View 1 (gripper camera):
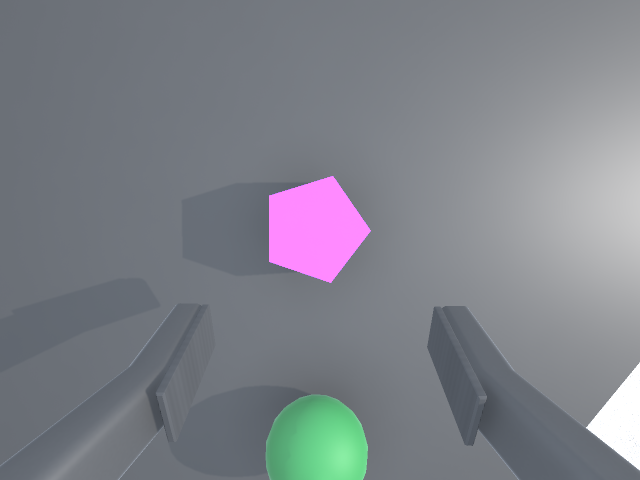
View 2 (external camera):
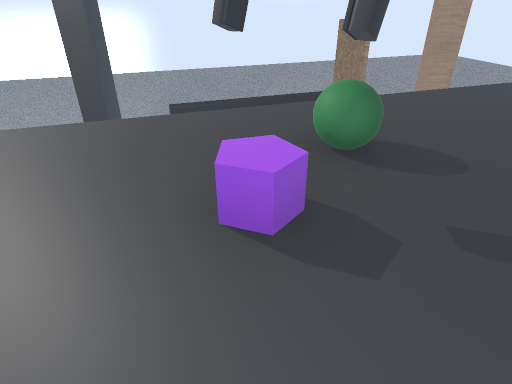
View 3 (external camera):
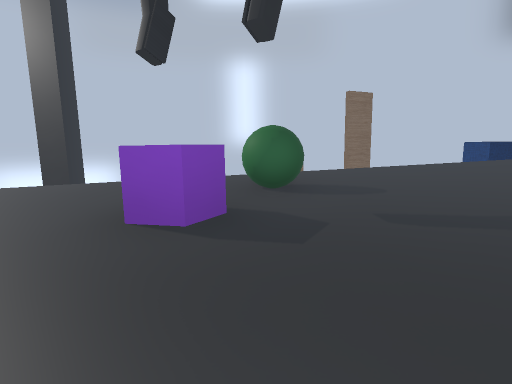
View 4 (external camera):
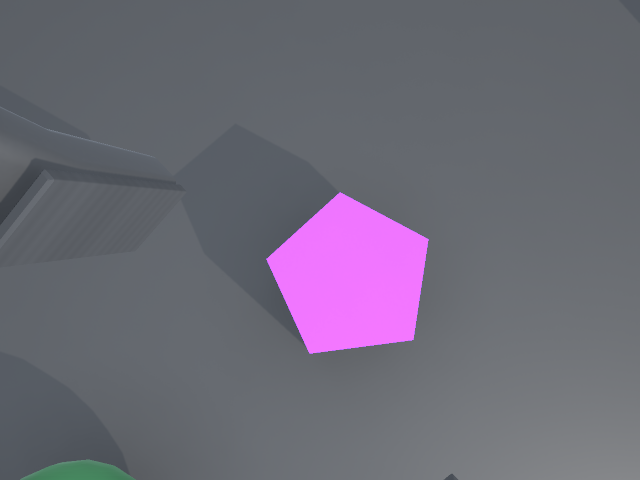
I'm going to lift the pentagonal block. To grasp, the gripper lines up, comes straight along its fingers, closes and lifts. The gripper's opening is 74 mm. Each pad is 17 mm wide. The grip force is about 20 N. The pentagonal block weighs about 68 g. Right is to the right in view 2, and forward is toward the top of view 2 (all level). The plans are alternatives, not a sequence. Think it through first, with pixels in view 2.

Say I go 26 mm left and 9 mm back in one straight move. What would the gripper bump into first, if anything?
Path of the gripper's tip: [285, 31] to [236, 33]
Height above the table: 100 mm to 100 mm
Nothing is in the way.
Answer: Nothing

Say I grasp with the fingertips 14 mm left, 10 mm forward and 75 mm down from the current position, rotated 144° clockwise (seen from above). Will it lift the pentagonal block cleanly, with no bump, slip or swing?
Open fingertips: [205, 150] and [313, 150]
Their height above the table: 24 mm
Way in: clear.
The fingers overlap it by 19 mm from their tips.
They meet a corner or a slope.
That's too steep for friction to hold.
Answer: No.

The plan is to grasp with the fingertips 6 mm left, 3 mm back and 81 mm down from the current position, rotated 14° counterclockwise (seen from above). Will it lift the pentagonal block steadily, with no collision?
Open fingertips: [223, 157] and [327, 177]
Their height above the table: 19 mm
Way in: clear.
The fingers overlap it by 21 mm from their tips.
They meet a corner or a slope.
That's too steep for friction to hold.
Answer: No.
